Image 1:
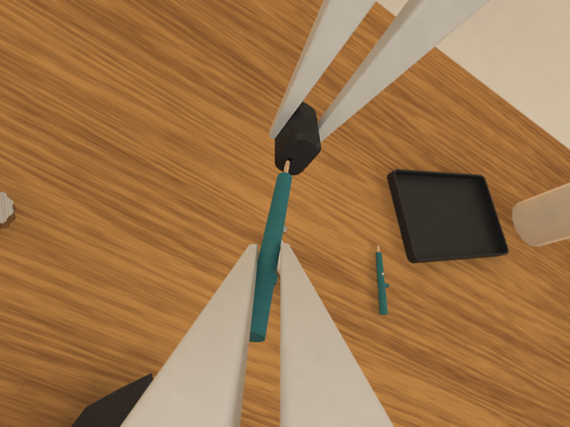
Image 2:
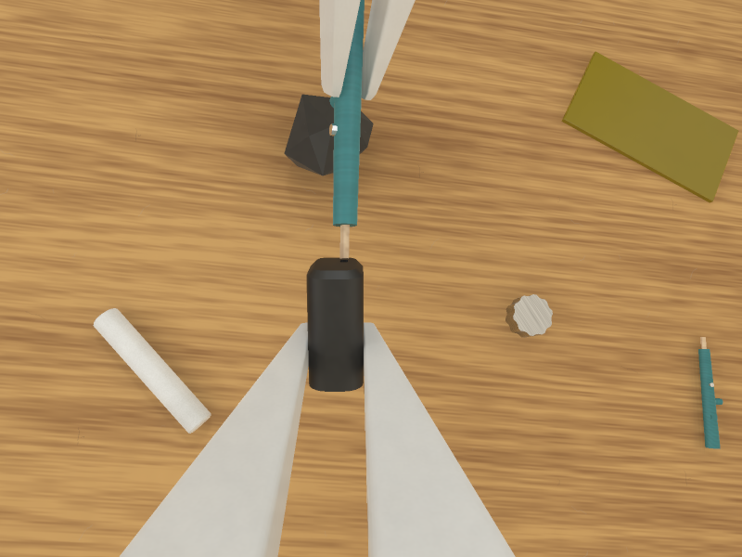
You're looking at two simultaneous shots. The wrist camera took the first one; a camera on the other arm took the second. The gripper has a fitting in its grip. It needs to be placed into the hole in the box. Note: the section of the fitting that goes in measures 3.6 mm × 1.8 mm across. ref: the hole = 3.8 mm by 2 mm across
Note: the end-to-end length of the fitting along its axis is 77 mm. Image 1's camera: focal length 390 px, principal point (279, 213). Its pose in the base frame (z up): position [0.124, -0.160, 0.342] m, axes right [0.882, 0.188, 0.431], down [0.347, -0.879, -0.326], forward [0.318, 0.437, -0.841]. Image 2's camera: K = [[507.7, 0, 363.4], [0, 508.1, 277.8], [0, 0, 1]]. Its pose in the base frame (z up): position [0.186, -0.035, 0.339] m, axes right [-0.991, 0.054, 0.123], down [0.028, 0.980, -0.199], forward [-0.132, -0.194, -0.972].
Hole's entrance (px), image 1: (288, 161)
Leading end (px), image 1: (287, 163)
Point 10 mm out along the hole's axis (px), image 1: (289, 174)
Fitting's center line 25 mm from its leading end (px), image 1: (278, 208)
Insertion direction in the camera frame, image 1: [0.00, -0.67, 0.74]
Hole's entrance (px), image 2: (344, 261)
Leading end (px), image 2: (344, 258)
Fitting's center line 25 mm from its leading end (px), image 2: (346, 164)
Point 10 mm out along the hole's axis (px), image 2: (343, 223)
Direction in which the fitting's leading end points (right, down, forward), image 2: [-0.02, 1.00, -0.03]
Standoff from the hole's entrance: 0 mm
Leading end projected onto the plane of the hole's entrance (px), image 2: (344, 260)
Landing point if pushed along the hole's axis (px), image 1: (287, 162)
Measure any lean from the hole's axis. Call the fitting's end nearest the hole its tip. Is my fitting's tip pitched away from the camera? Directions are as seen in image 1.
No.
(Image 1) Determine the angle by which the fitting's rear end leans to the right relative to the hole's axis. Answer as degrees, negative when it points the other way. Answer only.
-9.5
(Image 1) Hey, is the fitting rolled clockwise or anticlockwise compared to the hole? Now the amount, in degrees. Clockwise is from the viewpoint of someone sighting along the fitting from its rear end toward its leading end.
Unclear from this view: probably between 0.0° and 28.0° anticlockwise. I'd look again from closer, or from another side.
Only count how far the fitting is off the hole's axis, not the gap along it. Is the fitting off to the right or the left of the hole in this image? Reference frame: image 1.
The left
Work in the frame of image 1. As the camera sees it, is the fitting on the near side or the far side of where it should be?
the far side
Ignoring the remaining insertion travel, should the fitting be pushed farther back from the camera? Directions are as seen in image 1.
No.
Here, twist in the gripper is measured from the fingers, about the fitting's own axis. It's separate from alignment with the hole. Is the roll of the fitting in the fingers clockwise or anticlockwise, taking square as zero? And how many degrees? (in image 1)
Unclear from this view: somewhere between 38.0° clockwise and 9.0° clockwise. I'd look again from closer, or from another side.
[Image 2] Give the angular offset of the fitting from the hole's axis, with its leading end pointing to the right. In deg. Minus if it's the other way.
-1.7
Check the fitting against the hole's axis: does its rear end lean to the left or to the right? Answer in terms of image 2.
Right
